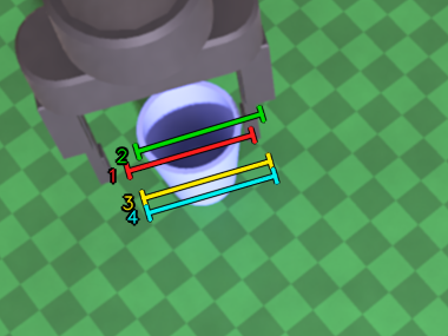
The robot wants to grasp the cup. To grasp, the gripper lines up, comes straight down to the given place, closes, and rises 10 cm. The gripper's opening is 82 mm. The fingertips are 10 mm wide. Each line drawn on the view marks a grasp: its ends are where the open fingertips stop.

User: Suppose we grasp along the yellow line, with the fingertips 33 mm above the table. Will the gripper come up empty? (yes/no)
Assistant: no
